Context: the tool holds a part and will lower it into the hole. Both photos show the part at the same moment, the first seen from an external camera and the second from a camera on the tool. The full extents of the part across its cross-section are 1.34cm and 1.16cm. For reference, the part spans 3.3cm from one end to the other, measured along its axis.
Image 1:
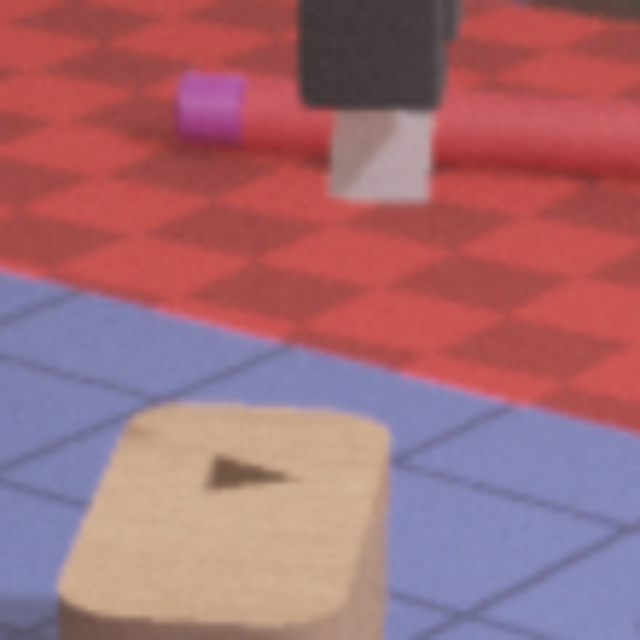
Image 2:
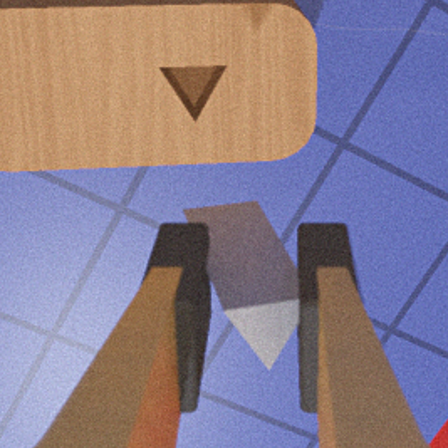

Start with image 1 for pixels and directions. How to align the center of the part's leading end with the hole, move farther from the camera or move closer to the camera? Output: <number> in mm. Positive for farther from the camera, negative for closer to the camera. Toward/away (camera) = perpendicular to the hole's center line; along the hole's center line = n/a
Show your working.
Image 1: tip at (364, 194), hole at (239, 475)
Image 2: tip at (220, 224), hole at (194, 85)
Let g be the gap along the axis, d the offset away from image 1's camera, and s the offset to the right in image 1
s ≈ 15.2 mm
In image 1 it looks 34.8 mm out along the axis: 0.94 g + 0.35 d = 34.8
In image 2 it looks 2.7 mm across the axis (right is positive): 1.0 d + 0.07 s = 2.7
Solving: g = 36.4 mm, d = 1.6 mm
Answer: -1.6

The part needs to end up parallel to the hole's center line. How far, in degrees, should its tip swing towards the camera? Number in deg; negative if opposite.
-9

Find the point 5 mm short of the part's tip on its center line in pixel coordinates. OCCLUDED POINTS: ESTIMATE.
(367, 154)

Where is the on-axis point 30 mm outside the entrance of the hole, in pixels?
(241, 247)

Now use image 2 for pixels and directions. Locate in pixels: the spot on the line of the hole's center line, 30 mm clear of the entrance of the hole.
(197, 133)

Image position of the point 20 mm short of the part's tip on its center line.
(247, 281)

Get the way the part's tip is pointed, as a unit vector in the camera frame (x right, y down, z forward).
[-0.28, -0.40, 0.87]

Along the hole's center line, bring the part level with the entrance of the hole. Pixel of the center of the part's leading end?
(211, 151)

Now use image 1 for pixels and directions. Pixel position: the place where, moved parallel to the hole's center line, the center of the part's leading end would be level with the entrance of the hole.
(358, 473)
